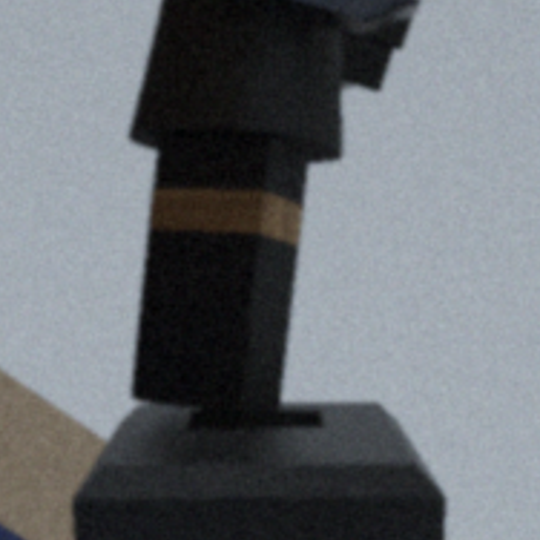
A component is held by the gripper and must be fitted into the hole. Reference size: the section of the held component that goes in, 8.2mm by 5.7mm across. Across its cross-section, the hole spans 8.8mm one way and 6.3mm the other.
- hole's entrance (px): (254, 418)
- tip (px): (205, 407)
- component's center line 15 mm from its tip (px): (230, 182)
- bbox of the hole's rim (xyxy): [184, 409, 324, 428]
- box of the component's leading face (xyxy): [132, 400, 276, 415]
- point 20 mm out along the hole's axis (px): (251, 113)
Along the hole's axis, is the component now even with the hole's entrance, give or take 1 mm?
yes
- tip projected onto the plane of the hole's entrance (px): (205, 419)
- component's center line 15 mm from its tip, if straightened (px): (200, 179)
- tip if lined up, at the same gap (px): (254, 406)
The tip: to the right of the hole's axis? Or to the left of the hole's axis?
left
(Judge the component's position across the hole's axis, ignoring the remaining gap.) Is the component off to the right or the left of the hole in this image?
The left
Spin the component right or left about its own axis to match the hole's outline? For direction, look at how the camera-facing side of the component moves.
right
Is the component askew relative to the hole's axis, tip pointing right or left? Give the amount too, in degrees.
7° left
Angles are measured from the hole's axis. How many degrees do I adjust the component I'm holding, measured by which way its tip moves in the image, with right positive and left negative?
7°
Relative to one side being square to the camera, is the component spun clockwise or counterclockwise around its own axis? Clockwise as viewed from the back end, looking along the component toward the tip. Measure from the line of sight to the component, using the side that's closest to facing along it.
clockwise
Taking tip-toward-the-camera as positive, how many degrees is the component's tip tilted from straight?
7 degrees
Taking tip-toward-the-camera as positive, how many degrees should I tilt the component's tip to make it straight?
-7 degrees
